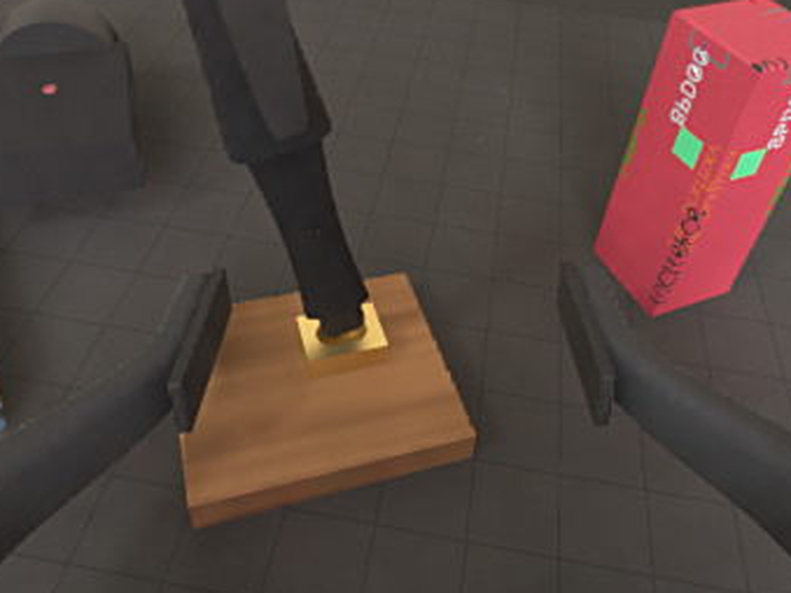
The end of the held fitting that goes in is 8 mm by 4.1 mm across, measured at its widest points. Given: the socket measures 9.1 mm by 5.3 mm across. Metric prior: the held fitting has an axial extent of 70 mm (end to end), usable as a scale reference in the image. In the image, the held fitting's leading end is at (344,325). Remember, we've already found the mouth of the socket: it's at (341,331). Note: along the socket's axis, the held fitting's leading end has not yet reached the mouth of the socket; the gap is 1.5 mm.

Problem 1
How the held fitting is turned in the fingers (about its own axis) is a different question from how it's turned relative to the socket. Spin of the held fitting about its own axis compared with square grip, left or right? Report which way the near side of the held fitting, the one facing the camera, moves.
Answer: left
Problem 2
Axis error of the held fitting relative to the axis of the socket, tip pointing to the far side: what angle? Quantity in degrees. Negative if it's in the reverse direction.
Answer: 2
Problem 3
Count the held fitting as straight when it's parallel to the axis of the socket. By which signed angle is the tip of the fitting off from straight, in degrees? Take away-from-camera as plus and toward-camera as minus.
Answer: +2°
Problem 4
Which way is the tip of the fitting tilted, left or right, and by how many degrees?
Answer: Right, 13 degrees
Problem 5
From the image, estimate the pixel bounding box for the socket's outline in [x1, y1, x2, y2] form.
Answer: [316, 317, 366, 344]
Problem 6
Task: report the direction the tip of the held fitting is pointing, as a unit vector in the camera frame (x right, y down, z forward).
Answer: [0.16, 0.70, 0.70]
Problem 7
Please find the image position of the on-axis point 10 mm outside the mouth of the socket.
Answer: (342,292)
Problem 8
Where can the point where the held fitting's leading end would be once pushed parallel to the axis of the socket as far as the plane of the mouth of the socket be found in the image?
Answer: (344,330)
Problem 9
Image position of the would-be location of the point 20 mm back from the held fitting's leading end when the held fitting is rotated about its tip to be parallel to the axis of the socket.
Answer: (345,243)
